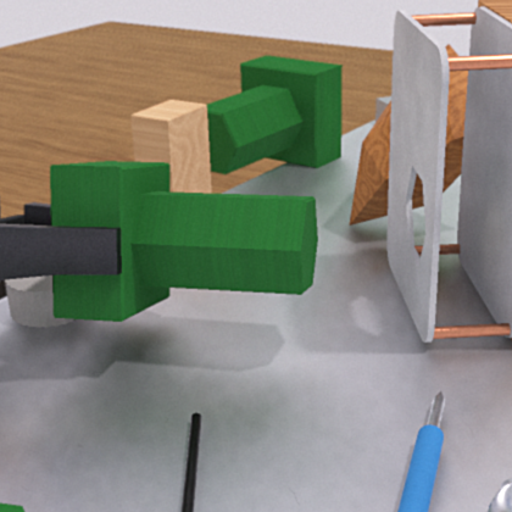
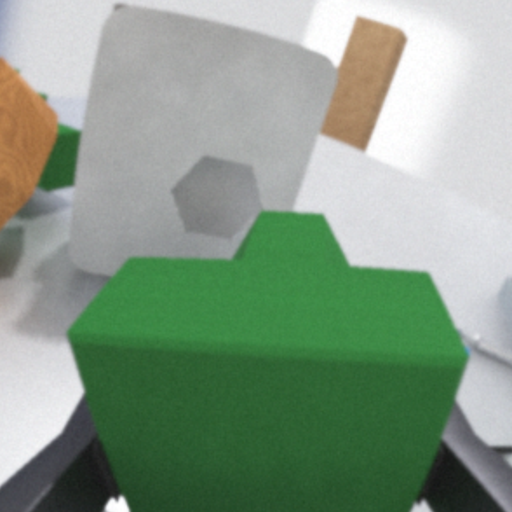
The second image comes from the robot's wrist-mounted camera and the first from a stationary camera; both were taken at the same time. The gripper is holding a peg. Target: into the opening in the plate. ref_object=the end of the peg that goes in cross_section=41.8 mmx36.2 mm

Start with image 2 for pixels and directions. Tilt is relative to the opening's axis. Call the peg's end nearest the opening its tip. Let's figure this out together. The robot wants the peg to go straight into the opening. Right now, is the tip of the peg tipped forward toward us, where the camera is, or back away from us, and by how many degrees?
Back away from us, 7.9 degrees.
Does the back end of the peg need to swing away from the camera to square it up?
Yes
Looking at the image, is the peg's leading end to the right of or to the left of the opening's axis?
Right
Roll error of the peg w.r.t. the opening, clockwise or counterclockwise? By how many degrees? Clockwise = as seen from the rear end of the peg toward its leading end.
Counterclockwise, 16.1 degrees
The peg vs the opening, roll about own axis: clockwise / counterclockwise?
Counterclockwise
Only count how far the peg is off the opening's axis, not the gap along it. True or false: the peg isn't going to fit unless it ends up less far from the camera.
True
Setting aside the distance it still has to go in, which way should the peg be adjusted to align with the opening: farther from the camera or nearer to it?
Nearer
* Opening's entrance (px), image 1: (415, 215)
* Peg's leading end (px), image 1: (309, 245)
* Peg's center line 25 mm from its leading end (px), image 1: (247, 242)
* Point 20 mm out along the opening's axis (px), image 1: (366, 218)
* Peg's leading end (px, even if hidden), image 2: (290, 259)
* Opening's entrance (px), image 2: (217, 199)
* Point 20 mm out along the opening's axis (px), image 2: (220, 216)
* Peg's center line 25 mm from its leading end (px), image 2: (286, 292)
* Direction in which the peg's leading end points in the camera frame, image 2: [0.09, -0.54, 0.83]
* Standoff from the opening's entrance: 45.9 mm
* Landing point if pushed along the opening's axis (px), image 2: (269, 212)
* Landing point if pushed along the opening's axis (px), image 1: (427, 239)
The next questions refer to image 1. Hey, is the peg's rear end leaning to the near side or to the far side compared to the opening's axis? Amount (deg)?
Far side, 14.9 degrees
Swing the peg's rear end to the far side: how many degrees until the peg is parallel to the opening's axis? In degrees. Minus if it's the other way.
-14.9
